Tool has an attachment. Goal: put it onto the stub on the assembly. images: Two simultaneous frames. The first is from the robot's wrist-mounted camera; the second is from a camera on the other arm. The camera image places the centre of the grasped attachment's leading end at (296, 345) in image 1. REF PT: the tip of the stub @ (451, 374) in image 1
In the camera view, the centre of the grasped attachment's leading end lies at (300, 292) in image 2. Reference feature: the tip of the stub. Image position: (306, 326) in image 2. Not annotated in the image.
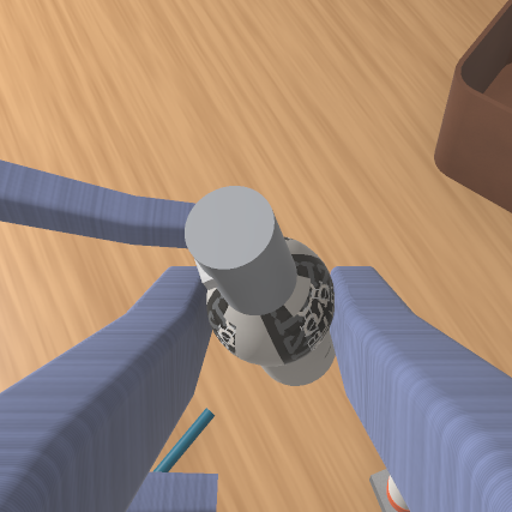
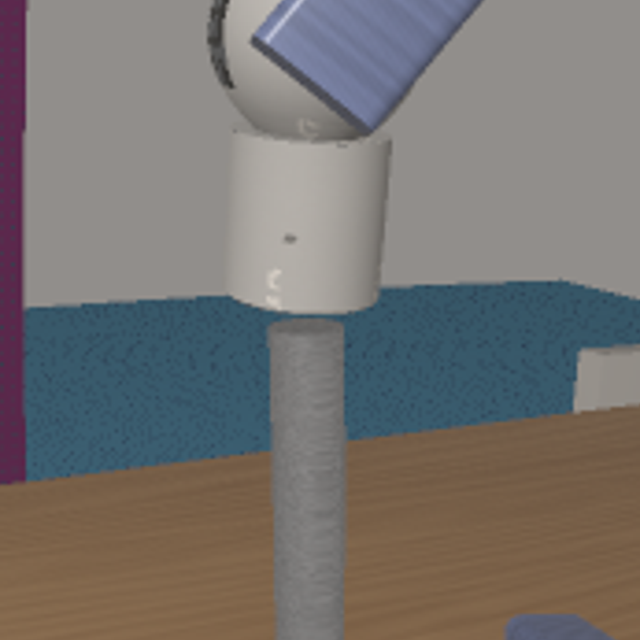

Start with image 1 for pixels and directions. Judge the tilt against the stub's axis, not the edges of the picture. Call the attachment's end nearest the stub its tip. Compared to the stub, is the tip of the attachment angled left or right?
Right.

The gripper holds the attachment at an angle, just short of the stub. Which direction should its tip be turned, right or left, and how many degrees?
Left, 4.8 degrees

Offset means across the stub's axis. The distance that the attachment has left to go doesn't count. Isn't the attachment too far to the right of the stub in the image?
No

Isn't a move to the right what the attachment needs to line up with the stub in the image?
Yes

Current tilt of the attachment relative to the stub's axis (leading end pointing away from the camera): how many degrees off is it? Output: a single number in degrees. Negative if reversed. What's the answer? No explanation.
5.4
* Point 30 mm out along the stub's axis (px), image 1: (469, 323)
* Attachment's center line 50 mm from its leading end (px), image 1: (246, 257)
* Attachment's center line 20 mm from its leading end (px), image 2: (312, 121)
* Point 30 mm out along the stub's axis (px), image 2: (301, 119)
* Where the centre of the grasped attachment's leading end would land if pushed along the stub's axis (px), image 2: (302, 390)
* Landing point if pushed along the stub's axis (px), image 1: (300, 363)
